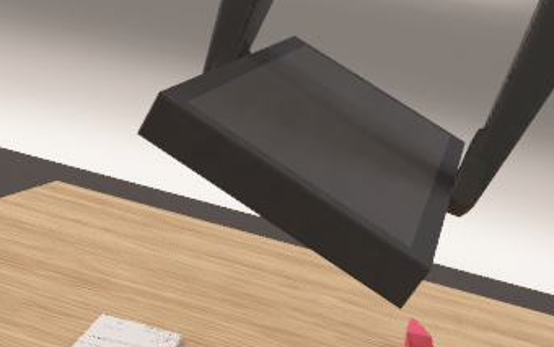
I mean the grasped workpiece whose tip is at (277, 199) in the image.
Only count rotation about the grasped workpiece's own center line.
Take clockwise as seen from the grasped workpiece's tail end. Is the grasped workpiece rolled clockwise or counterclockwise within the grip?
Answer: Counterclockwise
